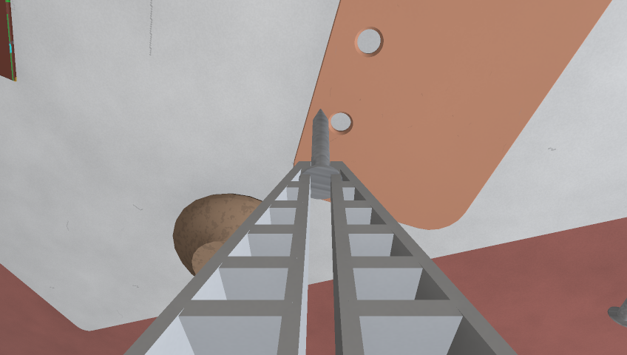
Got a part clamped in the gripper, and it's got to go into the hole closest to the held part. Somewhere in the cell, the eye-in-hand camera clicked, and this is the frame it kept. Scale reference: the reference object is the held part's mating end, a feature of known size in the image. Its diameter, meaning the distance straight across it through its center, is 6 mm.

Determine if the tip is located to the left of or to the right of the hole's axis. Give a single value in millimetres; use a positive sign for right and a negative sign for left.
-9.0

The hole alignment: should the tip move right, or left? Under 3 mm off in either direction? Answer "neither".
Right

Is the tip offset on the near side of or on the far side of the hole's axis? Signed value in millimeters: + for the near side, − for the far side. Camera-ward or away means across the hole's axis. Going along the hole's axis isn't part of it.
4.7

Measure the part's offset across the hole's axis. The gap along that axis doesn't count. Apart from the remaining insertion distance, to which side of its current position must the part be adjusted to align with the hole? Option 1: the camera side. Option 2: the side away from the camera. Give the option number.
2

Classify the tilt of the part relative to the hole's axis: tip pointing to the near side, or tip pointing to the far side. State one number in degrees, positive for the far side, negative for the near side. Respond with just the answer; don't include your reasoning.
-9

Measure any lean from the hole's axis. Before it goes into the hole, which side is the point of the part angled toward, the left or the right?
It's angled toward the left.

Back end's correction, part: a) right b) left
b
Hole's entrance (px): (340, 123)
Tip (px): (320, 109)
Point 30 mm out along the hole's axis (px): (336, 157)
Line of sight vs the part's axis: 29 degrees
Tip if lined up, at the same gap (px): (340, 124)
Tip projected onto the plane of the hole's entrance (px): (320, 108)
